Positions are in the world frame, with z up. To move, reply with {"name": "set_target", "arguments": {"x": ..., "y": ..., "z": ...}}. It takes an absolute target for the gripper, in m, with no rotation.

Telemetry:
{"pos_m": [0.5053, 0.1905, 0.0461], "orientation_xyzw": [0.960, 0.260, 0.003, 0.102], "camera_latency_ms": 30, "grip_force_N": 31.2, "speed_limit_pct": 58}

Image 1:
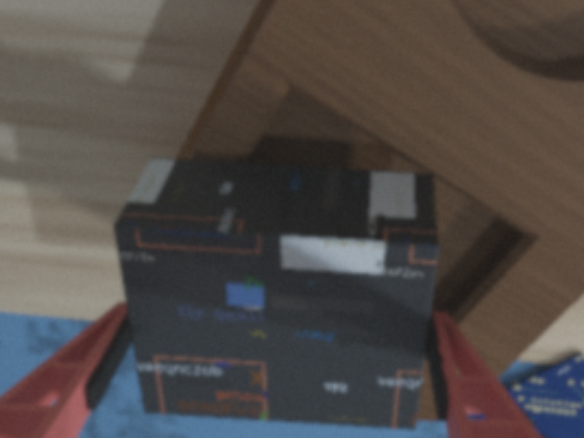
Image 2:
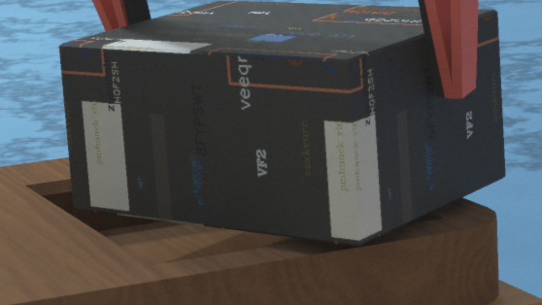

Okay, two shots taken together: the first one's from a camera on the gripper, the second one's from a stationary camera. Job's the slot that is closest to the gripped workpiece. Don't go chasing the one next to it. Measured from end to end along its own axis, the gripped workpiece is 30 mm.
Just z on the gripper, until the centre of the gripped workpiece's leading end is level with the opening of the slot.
{"name": "set_target", "arguments": {"x": 0.5053, "y": 0.1905, "z": 0.0438}}
